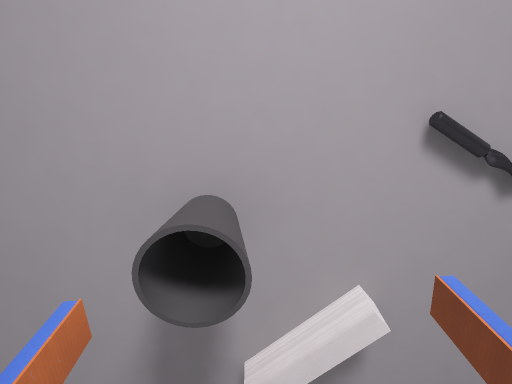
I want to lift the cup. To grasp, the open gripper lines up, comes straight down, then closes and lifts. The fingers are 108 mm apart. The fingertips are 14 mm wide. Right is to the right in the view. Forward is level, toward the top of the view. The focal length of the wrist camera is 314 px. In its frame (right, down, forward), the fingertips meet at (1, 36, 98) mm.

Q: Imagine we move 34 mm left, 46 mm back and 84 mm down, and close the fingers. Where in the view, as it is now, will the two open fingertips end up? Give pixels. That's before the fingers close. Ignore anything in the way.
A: (110, 286) and (287, 274)

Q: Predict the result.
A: It's held firmly, and lifts cleanly.
